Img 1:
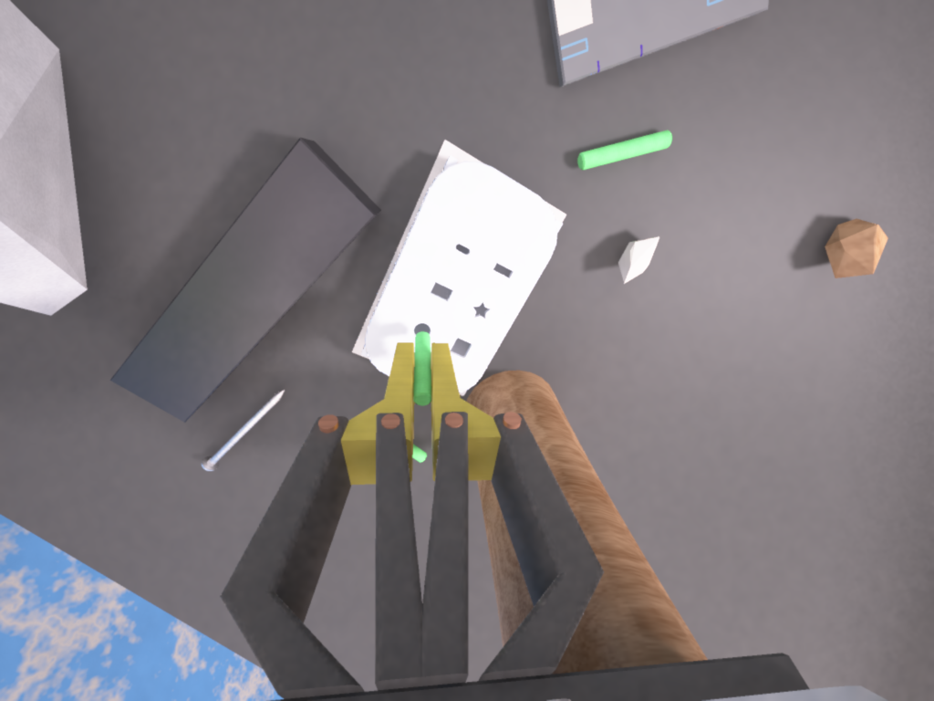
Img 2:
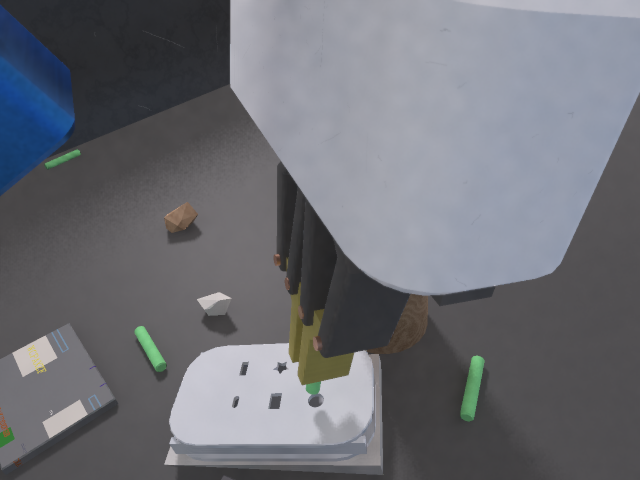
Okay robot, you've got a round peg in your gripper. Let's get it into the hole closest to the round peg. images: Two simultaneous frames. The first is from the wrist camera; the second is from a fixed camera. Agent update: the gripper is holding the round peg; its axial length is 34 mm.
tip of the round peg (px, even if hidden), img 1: [422, 337]
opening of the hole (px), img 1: [422, 331]
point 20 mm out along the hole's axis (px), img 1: [423, 350]
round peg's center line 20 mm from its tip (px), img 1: [422, 371]
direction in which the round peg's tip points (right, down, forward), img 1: [-0.08, -0.62, 0.78]
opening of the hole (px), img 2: [315, 400]
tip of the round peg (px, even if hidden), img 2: [312, 389]
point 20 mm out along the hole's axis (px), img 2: [307, 370]
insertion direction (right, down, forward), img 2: [0.17, 0.79, 0.59]
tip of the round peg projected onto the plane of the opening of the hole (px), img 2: [315, 400]
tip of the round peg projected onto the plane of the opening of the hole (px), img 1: [422, 330]
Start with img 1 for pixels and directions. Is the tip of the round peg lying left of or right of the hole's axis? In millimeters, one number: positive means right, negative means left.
0.0
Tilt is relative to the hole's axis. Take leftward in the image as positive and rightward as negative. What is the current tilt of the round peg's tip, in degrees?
-2.8°
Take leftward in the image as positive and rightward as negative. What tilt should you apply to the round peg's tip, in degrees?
2.8°
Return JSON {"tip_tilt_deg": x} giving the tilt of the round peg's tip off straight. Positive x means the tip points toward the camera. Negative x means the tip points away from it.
{"tip_tilt_deg": 15.4}
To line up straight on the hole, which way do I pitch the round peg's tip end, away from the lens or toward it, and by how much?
Away from the lens, 15.4°
